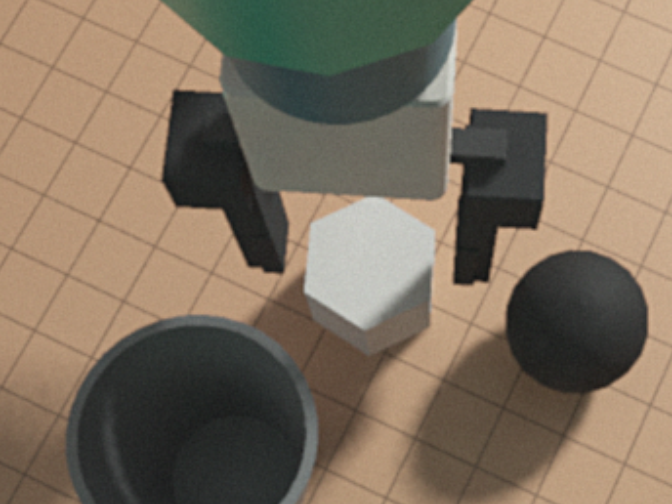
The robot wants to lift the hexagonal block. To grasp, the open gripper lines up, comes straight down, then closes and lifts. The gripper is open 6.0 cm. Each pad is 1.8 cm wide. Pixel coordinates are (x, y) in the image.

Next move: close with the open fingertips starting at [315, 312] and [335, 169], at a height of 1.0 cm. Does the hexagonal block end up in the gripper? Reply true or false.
false
